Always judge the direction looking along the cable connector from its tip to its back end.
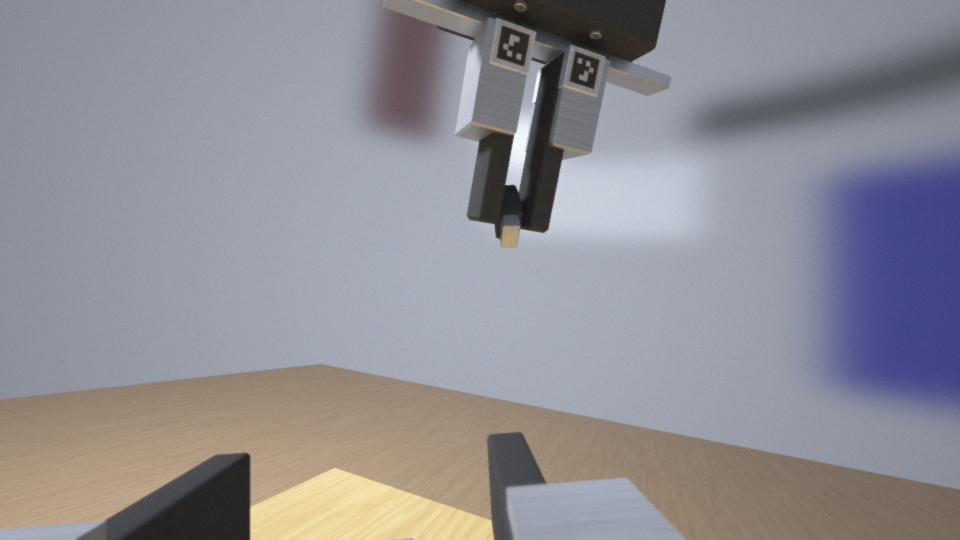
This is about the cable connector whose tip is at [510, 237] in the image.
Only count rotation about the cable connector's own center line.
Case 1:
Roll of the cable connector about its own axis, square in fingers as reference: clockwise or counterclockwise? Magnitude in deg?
18° counterclockwise
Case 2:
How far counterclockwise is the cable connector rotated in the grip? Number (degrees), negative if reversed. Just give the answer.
18
